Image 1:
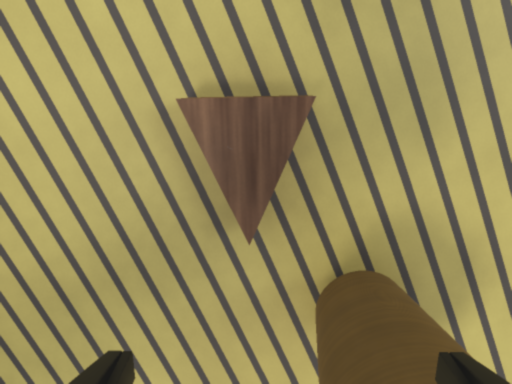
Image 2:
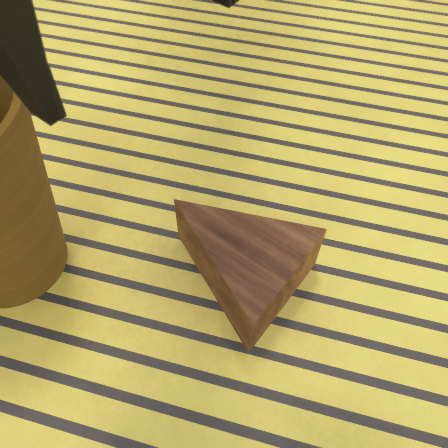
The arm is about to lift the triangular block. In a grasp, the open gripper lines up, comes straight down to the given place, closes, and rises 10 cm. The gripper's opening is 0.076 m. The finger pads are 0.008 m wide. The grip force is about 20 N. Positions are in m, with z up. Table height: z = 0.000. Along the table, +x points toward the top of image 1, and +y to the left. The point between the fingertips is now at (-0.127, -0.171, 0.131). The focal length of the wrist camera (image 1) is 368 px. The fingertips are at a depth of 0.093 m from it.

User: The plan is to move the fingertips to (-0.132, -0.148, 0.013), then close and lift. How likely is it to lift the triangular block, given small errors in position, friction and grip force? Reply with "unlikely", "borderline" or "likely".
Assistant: borderline

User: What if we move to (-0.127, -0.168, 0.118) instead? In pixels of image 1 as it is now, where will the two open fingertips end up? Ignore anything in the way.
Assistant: (137, 331) and (403, 332)

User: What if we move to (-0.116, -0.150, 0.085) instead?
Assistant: (114, 247) and (322, 247)

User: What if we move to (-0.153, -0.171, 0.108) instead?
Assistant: (163, 382) and (394, 383)

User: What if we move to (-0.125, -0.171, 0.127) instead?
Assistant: (138, 347) and (430, 349)
